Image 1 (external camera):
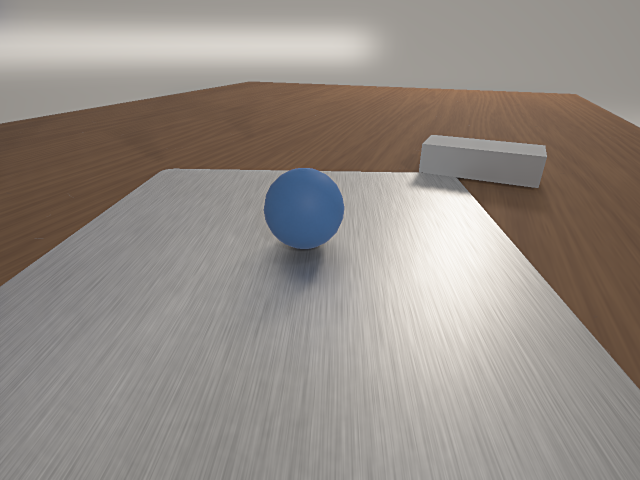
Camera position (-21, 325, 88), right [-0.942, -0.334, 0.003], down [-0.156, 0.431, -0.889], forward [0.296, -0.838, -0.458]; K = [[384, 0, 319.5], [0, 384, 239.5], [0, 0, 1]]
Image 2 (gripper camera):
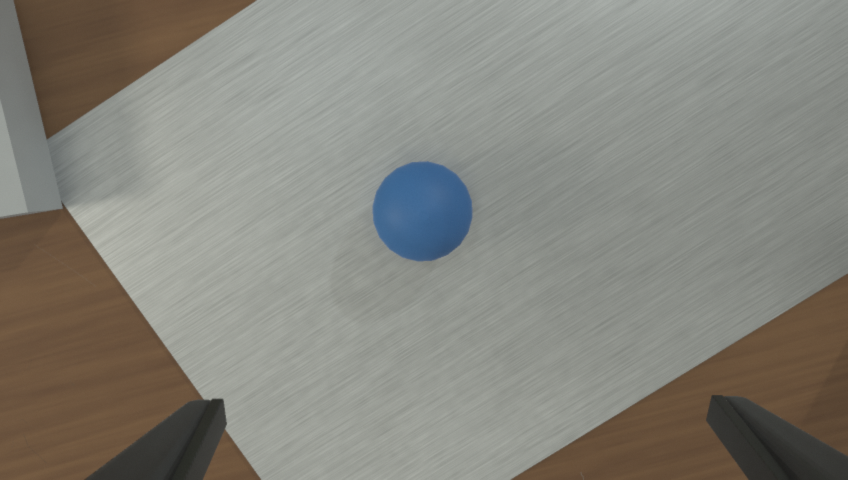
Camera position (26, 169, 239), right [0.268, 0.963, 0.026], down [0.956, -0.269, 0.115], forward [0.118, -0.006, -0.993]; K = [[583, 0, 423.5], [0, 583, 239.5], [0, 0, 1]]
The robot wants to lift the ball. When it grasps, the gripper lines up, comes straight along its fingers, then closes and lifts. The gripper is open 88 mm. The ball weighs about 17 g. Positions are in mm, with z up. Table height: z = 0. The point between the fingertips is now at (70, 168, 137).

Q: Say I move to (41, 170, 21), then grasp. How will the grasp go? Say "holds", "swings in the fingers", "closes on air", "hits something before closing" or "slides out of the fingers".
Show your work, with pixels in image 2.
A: Open fingertips: (305, 211) and (541, 211)
Their height above the table: 21 mm
Way in: clear.
The fingers overlap it by 16 mm from their tips.
Width at the pads: 36 mm
Once gripped, the pads press on it about 10° from head-on.
Weight: about 17 g
Center of mass: (422, 211)
The pads can hold that.
Answer: holds
